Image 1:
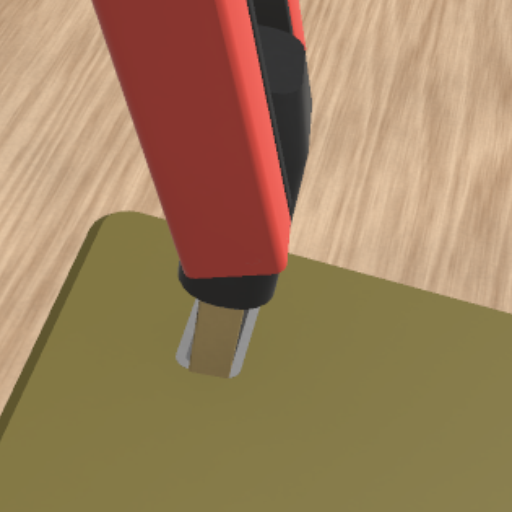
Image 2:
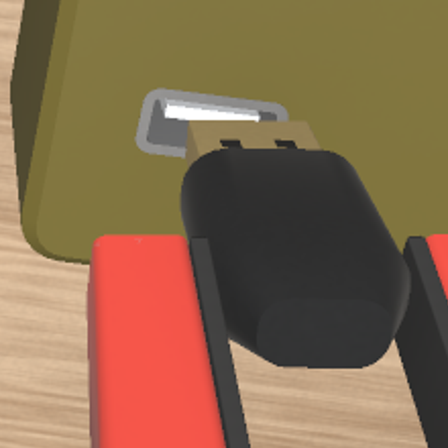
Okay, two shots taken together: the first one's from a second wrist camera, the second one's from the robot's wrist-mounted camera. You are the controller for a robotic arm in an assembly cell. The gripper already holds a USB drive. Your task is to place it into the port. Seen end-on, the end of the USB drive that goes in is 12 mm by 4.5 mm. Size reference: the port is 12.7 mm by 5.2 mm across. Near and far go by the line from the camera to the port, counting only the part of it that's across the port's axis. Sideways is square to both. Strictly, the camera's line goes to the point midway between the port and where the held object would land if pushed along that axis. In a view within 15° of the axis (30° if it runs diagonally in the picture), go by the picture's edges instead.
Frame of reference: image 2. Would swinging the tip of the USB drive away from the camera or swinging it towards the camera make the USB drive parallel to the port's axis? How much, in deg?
towards, 2.0°
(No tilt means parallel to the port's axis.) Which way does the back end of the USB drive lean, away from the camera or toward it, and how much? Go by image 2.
Toward the camera, 2.0 degrees.
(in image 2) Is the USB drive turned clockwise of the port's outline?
No.
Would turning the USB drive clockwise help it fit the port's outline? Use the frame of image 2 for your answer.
Yes.
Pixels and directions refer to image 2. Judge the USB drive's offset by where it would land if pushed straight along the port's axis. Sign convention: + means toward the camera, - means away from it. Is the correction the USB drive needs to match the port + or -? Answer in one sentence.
The correction is +.
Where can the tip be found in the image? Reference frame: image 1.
(213, 338)
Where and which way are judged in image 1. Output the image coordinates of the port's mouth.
(219, 327)
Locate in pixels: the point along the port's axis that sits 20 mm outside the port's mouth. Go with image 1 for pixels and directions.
(241, 190)
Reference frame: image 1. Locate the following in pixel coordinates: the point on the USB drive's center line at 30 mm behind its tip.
(258, 112)
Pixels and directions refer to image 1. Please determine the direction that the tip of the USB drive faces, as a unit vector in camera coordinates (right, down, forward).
[-0.28, 0.61, 0.74]
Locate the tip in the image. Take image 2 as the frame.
(246, 139)
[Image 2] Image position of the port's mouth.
(211, 128)
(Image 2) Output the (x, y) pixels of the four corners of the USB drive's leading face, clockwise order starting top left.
(188, 118), (308, 120), (303, 160), (184, 158)
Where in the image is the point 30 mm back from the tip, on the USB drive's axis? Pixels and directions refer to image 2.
(308, 295)
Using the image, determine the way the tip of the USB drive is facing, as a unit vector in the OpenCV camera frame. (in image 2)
[0.04, -0.38, 0.92]
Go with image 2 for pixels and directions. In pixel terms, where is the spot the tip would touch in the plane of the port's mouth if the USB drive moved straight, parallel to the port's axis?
(243, 133)
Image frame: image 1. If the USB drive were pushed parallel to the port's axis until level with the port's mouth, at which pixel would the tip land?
(212, 347)
